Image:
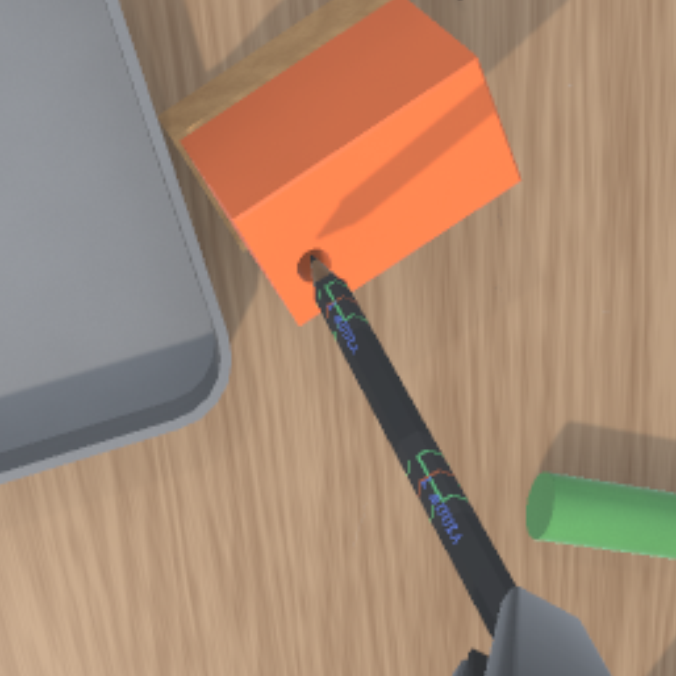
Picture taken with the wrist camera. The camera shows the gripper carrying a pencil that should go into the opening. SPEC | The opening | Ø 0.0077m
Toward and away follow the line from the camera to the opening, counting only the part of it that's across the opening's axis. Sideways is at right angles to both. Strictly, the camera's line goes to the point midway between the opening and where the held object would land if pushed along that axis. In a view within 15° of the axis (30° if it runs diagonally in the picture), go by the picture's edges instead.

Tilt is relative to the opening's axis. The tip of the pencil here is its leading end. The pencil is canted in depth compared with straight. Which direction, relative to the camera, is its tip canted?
Toward the camera
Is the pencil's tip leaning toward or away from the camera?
It's leaning toward the camera.
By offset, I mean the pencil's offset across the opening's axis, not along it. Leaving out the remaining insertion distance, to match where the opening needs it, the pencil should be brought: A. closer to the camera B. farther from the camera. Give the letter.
B
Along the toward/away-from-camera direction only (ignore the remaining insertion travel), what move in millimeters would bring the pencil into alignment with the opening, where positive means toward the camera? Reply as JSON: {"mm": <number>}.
{"mm": -4.5}
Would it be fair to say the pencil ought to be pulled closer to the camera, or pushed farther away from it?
pushed
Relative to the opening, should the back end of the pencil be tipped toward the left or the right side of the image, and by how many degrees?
Toward the right side, 5 degrees
